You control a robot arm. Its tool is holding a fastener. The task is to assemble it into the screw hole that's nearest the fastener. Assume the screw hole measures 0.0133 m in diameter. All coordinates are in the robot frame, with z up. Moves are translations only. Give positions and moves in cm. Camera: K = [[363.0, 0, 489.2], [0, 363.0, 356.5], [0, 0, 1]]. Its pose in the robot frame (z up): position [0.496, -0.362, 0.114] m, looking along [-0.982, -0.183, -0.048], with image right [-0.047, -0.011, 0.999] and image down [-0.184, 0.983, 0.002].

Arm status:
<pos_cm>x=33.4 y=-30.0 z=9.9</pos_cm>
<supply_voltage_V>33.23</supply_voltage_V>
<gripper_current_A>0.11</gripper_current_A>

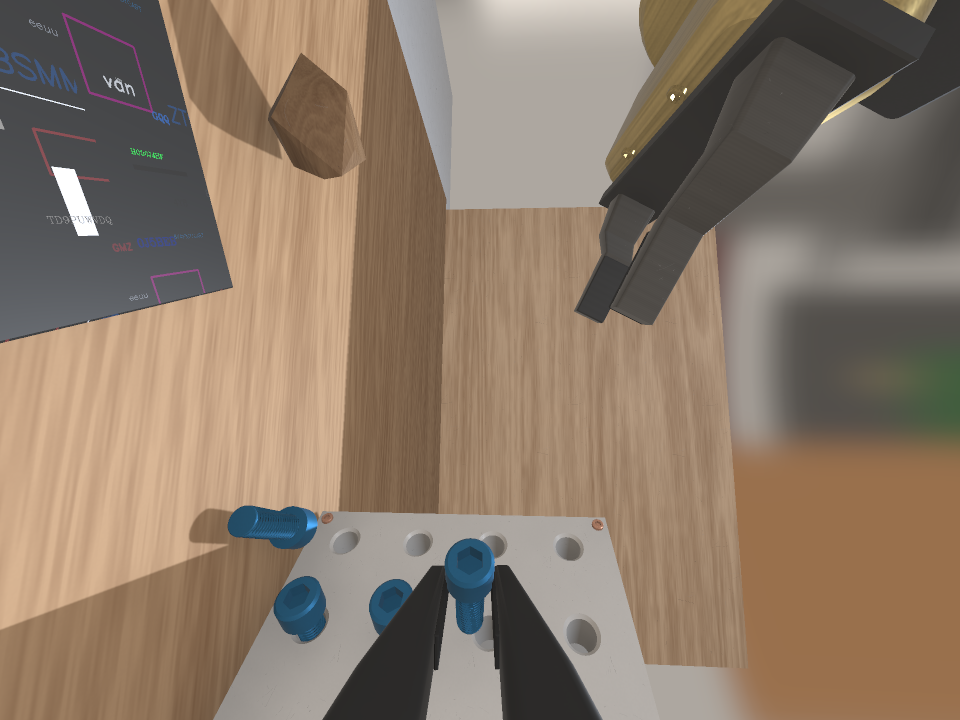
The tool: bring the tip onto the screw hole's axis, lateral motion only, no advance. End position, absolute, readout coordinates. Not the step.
x=33.4 y=-30.0 z=10.7
